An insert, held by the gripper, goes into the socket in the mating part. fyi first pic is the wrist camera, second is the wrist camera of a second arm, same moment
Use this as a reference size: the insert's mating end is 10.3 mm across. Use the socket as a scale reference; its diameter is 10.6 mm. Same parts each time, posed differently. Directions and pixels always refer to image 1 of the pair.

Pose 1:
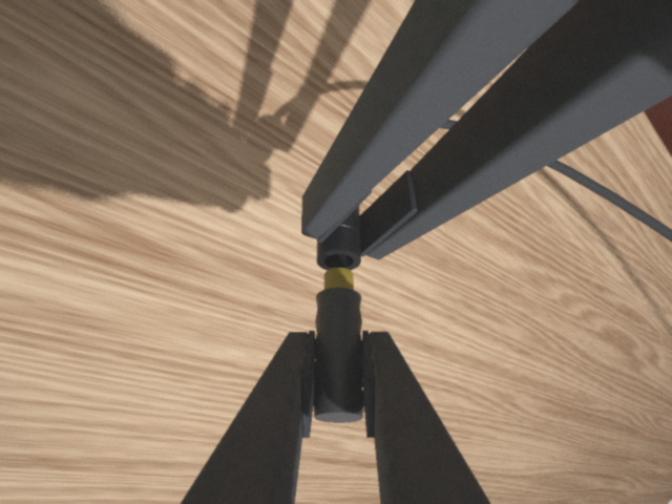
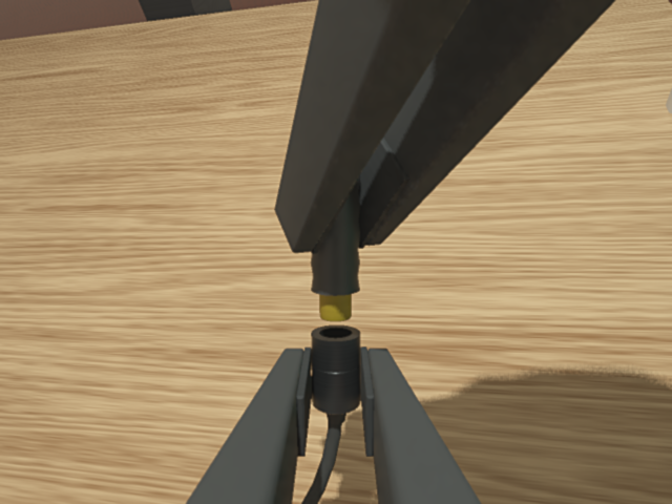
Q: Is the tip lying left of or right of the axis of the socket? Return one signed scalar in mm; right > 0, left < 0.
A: 0.0
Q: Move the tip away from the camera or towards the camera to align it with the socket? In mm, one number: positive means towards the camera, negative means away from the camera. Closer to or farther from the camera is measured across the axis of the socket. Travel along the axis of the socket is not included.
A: 0.0
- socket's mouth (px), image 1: (338, 261)

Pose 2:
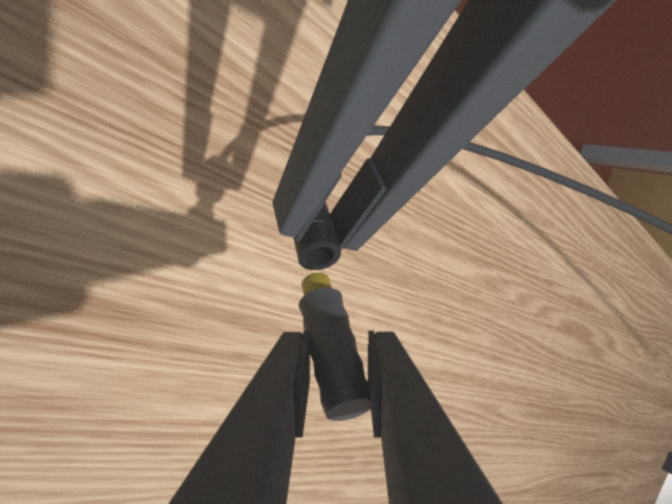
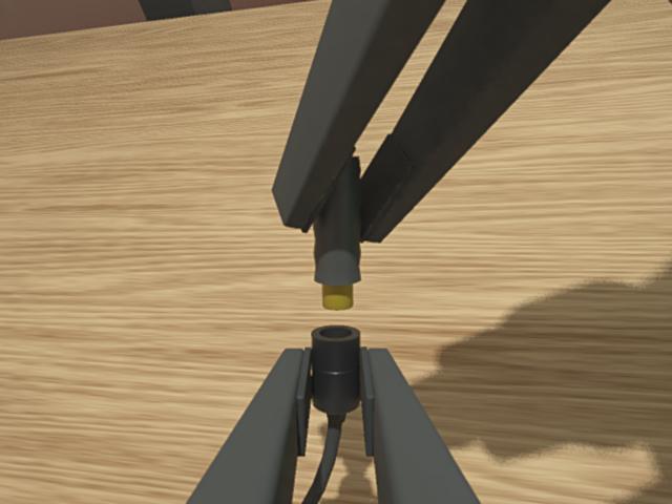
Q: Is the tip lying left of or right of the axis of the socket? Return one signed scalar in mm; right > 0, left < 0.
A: -3.7
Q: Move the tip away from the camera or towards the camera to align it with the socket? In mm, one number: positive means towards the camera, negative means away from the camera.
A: 3.7
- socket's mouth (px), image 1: (319, 256)

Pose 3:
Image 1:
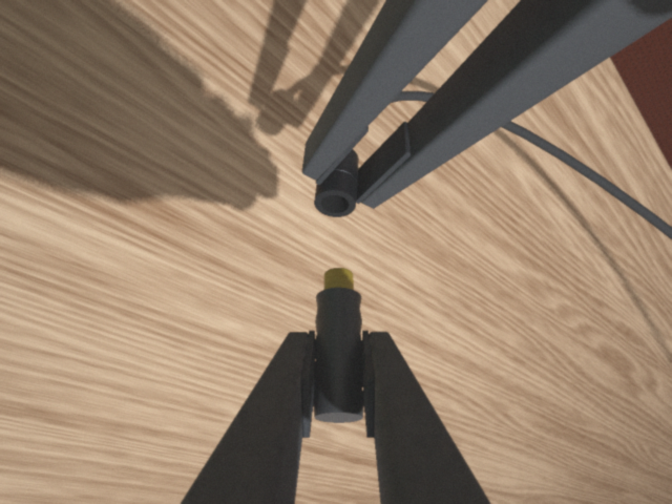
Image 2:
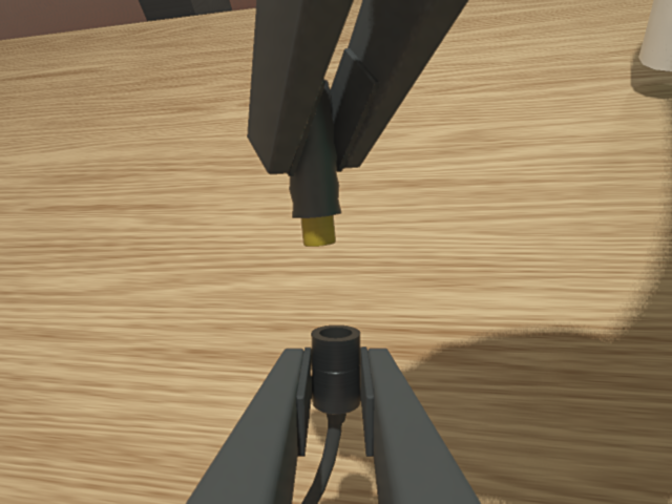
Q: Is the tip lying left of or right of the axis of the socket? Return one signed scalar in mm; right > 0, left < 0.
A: 3.7
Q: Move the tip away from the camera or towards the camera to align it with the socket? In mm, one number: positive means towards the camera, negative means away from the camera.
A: 3.3
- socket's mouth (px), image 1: (334, 204)
